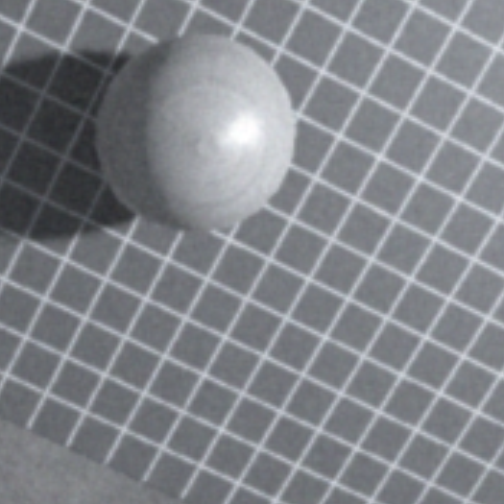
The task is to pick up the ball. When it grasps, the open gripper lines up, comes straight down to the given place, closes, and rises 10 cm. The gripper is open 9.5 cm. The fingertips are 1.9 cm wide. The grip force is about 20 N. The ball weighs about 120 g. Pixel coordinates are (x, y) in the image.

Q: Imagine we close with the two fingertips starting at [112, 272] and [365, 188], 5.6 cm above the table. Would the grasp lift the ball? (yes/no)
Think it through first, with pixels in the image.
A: Way in: clear.
The fingers overlap it by 0.6 cm from their tips.
They meet a corner or a slope.
That's too steep for friction to hold.
Answer: no
